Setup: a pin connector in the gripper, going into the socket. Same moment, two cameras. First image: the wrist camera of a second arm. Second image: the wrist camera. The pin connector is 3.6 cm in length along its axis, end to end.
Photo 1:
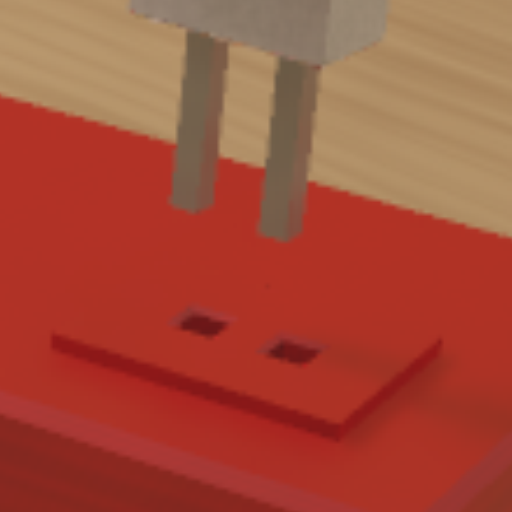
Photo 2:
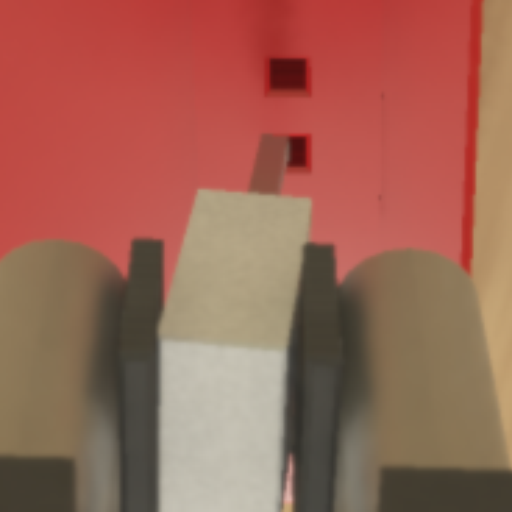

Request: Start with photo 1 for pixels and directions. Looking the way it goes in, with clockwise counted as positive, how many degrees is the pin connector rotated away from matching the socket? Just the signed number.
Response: +3
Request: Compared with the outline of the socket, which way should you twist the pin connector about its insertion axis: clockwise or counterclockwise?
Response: Twist it counterclockwise.
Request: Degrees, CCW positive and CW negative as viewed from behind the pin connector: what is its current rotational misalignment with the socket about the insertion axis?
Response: -3°
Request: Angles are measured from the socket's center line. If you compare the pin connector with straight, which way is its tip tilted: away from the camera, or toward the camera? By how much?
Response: Toward the camera, 4 degrees
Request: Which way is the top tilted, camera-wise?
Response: Away from the camera.
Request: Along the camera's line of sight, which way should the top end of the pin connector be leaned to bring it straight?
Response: Toward the camera
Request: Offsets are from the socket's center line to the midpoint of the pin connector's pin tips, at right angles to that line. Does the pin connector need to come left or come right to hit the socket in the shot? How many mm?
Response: Right, 1.5 mm
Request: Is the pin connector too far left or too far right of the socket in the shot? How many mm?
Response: Left, 1.5 mm
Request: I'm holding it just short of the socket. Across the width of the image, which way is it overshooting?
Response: To the left.
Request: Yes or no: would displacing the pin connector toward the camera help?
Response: Yes
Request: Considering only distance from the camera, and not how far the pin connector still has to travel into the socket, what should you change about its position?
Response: Move it closer to the camera
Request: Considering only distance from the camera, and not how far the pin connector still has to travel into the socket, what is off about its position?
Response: It is too far from the camera
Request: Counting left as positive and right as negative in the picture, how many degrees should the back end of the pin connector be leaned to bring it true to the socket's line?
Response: 2°
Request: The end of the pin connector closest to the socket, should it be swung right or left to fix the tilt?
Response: It should be swung right.
